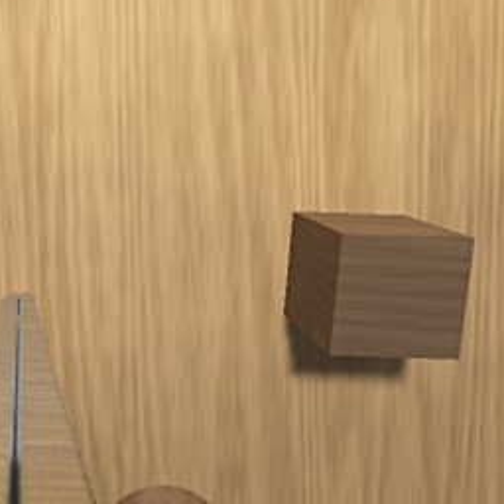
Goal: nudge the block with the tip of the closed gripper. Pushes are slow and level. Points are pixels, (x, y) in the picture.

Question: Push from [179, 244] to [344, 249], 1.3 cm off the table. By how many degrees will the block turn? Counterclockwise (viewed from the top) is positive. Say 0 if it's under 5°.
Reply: -18
